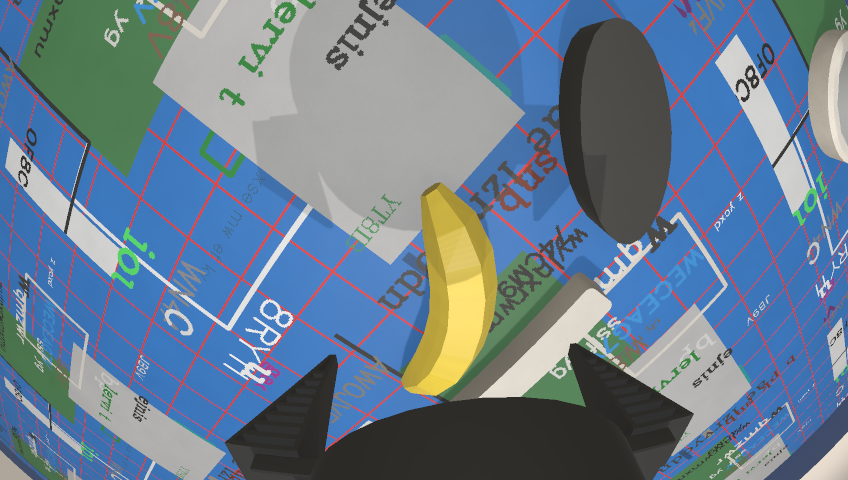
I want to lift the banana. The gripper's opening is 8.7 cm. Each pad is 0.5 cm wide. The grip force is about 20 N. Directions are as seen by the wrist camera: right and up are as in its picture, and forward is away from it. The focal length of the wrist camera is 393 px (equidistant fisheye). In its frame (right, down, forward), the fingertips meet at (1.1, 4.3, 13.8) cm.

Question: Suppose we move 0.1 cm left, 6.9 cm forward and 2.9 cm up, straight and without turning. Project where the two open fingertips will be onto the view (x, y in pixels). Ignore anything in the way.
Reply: (362, 268) and (523, 262)

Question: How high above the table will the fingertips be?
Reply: -1.8 cm

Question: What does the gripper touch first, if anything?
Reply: The table
